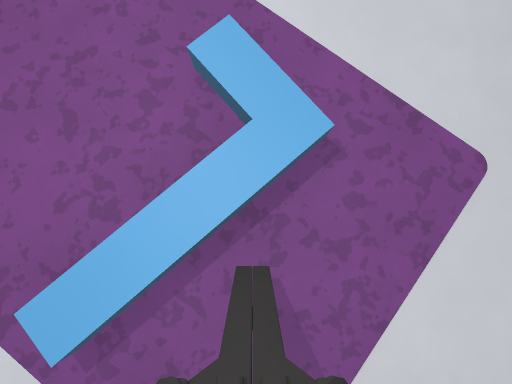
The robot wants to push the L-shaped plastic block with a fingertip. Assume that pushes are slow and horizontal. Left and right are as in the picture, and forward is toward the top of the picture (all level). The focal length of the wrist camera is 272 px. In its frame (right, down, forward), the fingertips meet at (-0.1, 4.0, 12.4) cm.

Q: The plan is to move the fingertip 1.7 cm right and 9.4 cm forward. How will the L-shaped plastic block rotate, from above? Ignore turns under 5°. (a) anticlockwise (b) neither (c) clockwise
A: a
